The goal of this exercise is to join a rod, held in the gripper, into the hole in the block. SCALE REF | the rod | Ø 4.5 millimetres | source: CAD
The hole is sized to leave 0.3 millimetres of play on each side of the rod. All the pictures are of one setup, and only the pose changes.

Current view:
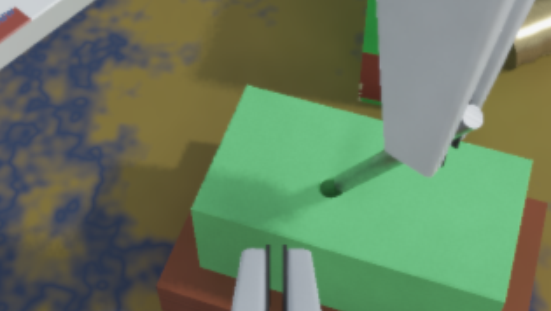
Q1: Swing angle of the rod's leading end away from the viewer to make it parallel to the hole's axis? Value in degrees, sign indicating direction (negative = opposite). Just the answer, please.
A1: -15

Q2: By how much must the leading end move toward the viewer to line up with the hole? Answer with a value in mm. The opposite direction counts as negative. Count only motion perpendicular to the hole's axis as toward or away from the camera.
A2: 0.8

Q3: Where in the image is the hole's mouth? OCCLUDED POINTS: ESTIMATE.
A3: (331, 187)

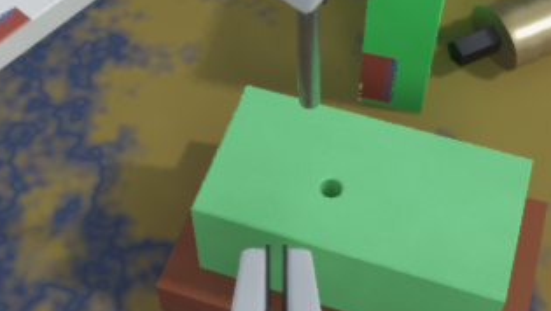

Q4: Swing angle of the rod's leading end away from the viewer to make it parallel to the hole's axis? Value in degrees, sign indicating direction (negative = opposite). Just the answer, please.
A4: 0

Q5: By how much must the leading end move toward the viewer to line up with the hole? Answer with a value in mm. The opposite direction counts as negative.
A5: 3.9

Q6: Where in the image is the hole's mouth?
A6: (331, 187)

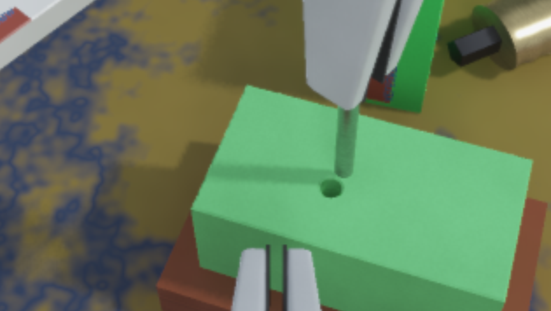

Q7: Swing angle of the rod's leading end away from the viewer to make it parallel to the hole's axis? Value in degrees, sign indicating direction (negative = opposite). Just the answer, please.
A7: -2

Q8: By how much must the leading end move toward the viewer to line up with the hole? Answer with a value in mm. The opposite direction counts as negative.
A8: 2.6

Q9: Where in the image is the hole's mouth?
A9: (331, 187)

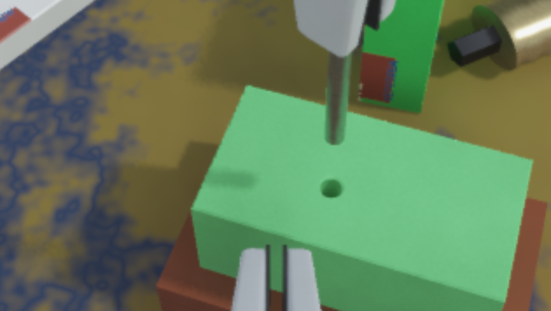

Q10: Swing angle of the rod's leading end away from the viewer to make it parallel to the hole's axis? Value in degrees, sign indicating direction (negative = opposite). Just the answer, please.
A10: 0

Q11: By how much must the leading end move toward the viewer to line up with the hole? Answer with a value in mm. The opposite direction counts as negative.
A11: 0.0

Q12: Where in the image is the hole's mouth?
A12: (331, 187)

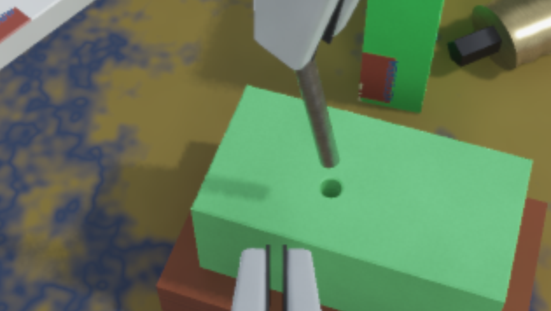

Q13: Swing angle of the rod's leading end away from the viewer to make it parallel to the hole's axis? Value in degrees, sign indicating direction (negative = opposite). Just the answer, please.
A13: 7

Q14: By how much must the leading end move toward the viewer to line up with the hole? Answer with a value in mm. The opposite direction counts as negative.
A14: -3.1

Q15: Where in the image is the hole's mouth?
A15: (331, 187)

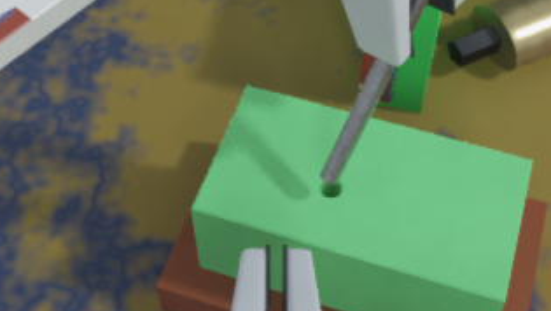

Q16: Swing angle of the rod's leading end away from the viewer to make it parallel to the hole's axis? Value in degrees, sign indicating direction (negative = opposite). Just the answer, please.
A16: 29

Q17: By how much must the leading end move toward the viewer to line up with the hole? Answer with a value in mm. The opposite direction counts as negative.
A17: -2.3

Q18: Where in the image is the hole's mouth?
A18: (331, 187)
